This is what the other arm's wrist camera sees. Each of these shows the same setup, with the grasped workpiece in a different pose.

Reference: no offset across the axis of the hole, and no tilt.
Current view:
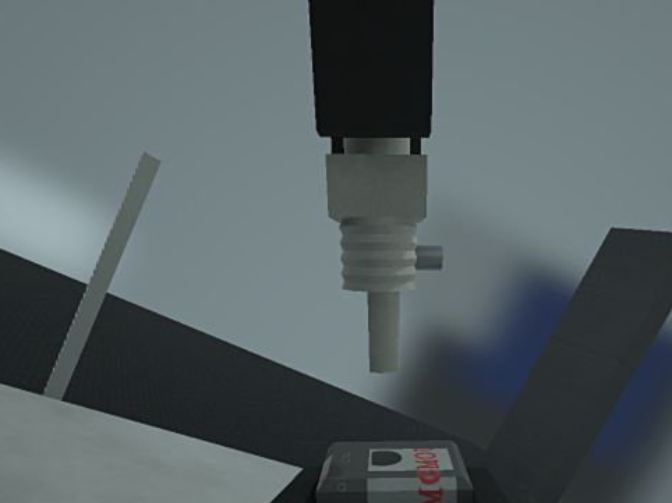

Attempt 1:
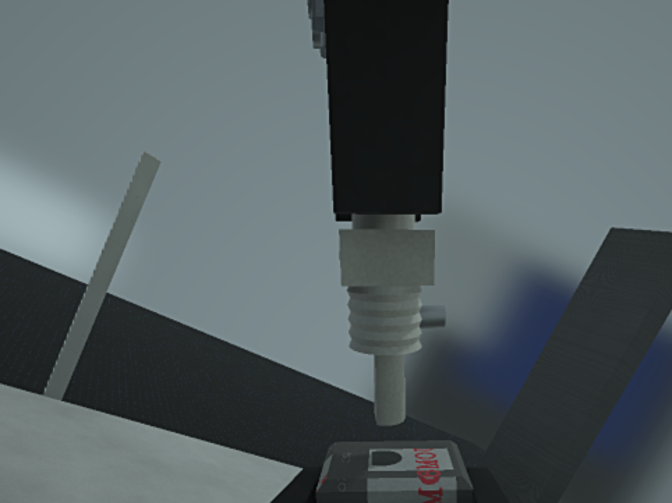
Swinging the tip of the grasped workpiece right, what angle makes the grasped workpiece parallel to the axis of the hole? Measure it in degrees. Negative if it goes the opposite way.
0.0
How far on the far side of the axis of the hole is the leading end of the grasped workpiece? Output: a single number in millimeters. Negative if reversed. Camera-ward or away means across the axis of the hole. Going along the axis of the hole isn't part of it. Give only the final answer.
0.9
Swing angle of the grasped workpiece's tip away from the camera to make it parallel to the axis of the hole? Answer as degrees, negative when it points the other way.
0.0
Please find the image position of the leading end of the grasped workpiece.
(386, 419)

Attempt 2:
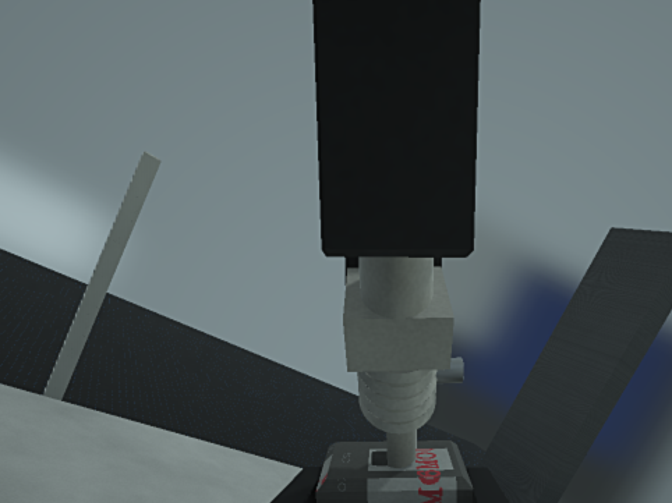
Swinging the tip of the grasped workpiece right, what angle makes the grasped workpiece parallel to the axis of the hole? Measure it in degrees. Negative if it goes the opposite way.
-0.4
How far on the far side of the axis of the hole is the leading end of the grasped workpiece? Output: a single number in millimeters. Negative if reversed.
-2.4
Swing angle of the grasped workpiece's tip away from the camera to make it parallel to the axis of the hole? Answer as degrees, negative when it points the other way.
-21.8
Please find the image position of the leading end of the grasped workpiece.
(397, 455)

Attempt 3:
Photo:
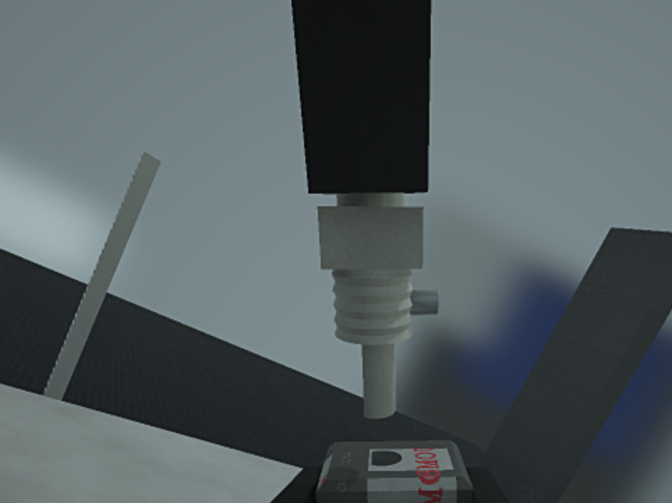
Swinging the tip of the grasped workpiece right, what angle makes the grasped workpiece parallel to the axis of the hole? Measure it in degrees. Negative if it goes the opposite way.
-0.1
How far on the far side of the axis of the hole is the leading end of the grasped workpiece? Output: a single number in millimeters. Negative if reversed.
-4.5
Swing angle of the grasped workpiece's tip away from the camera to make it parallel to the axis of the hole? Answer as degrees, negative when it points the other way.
-2.4
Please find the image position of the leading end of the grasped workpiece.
(375, 411)

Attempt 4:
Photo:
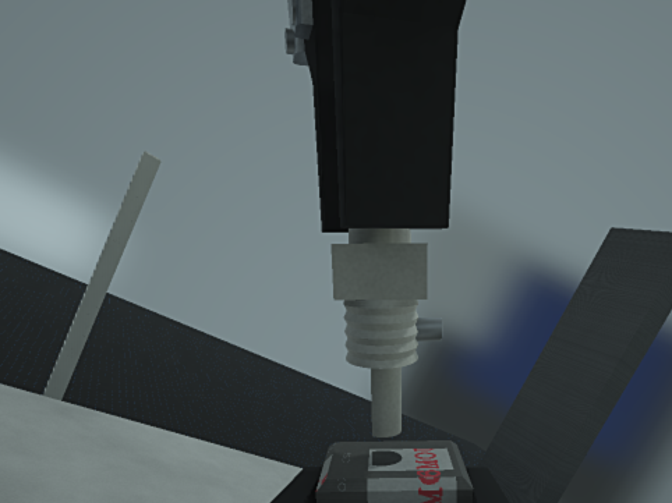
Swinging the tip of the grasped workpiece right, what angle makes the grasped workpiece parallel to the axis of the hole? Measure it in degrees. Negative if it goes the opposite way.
0.0
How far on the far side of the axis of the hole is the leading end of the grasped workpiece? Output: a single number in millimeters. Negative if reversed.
0.0
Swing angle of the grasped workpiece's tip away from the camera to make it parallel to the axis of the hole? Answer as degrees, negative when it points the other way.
0.0
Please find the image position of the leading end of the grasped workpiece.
(383, 431)

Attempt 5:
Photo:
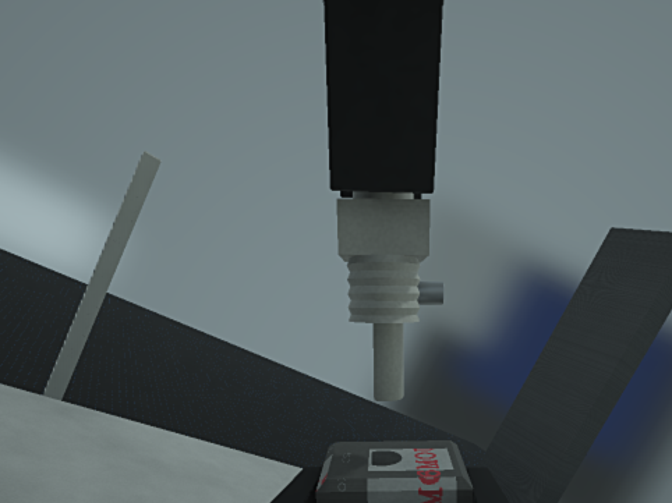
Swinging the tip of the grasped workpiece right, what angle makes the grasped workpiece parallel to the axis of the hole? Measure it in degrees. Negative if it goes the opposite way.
0.4
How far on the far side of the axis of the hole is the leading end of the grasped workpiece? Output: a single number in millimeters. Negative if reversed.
2.2
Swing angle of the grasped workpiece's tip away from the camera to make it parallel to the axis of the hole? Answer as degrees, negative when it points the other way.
5.3
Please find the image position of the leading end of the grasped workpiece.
(384, 397)

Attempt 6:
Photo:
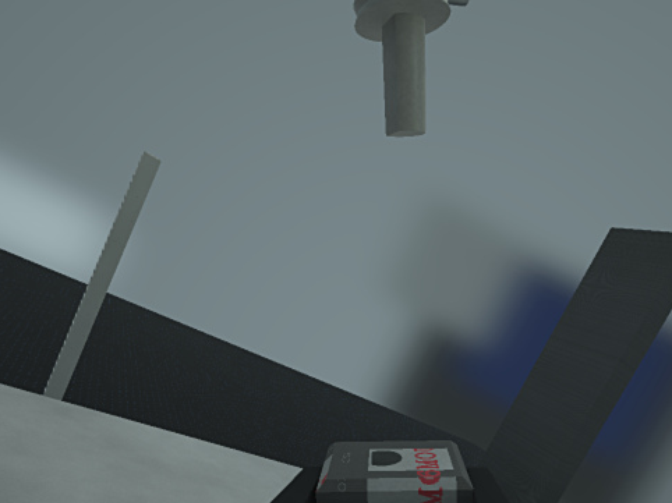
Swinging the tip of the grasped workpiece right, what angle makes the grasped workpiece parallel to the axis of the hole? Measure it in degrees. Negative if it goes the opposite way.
-1.7
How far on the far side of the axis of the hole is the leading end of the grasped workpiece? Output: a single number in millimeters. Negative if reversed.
0.2
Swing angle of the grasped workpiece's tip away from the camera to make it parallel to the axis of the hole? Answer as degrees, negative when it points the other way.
-4.0
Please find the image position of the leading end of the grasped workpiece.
(403, 133)
